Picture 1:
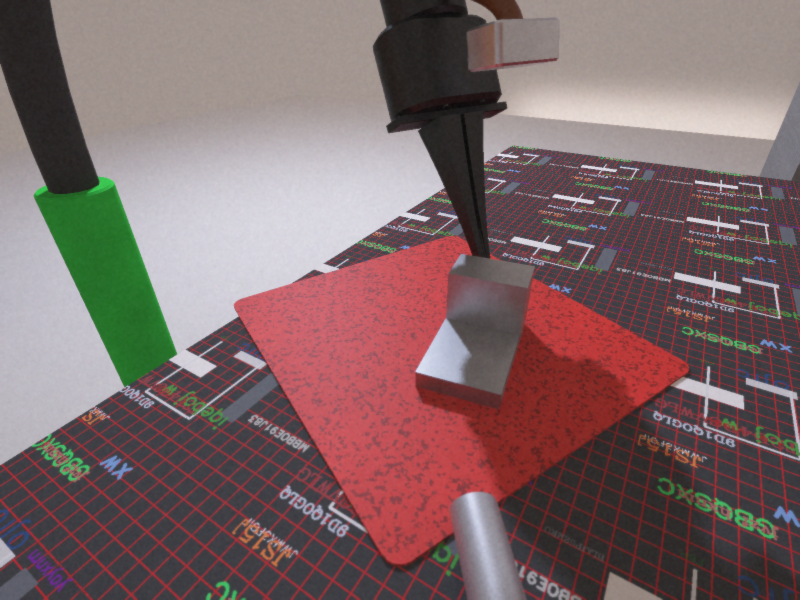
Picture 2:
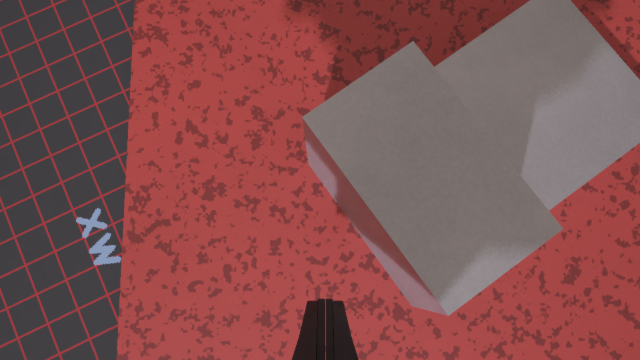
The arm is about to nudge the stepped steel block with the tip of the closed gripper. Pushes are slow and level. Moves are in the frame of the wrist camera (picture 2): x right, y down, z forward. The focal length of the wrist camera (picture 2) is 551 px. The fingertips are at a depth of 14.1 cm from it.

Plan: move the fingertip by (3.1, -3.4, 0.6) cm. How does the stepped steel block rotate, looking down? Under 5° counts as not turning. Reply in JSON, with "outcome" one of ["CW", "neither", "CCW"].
{"outcome": "neither"}
